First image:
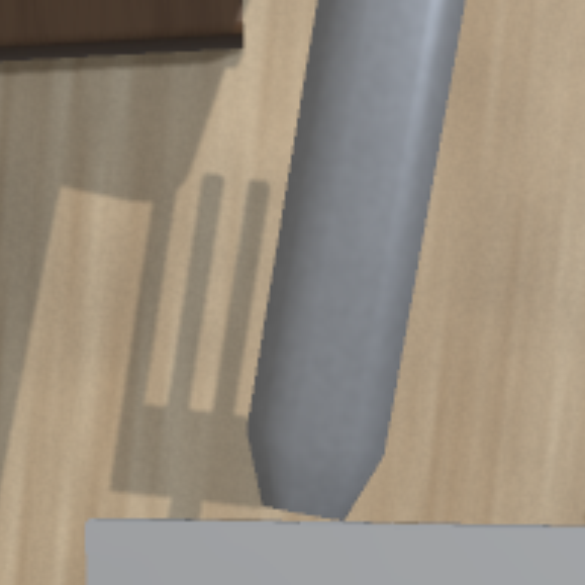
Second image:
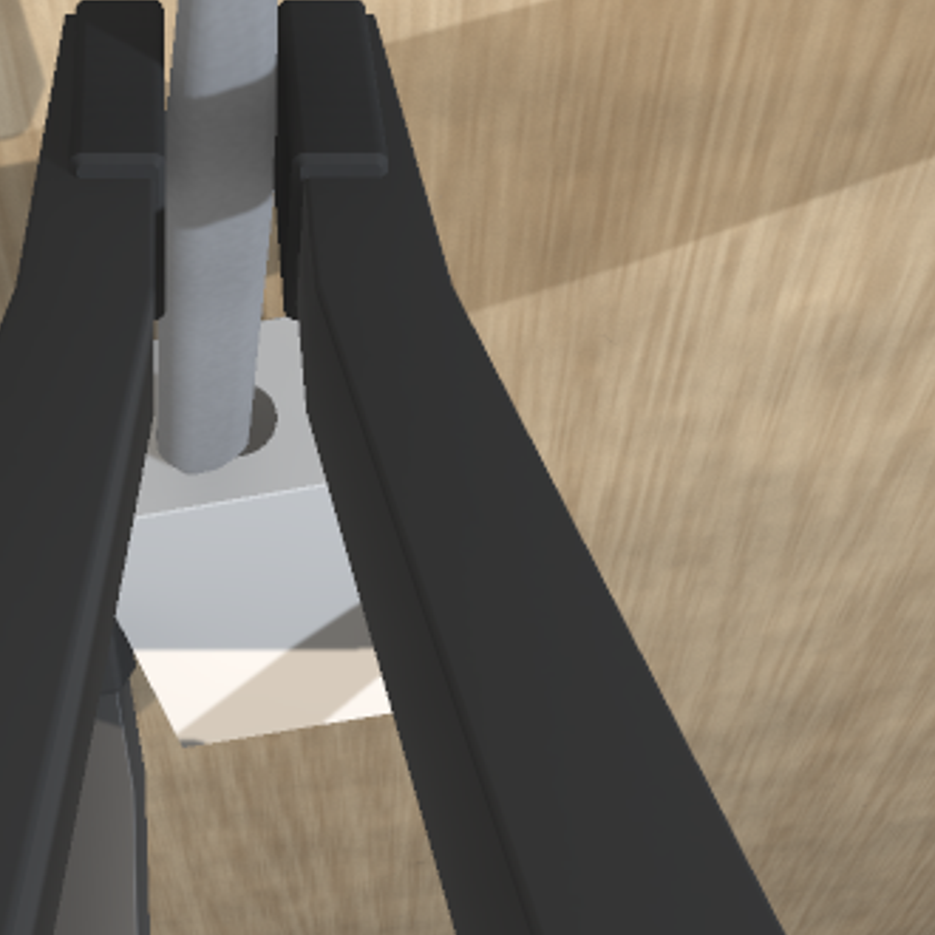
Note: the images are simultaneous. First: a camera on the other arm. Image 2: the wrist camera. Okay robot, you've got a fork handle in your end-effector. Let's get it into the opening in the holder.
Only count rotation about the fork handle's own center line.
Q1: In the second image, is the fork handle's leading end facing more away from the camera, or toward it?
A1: away
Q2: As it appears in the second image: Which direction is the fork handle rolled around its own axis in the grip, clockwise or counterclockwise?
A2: counterclockwise
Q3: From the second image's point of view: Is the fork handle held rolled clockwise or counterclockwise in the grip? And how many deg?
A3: counterclockwise, 13.7°
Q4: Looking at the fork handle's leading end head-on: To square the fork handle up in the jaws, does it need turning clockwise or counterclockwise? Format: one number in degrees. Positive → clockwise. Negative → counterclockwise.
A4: -13.7
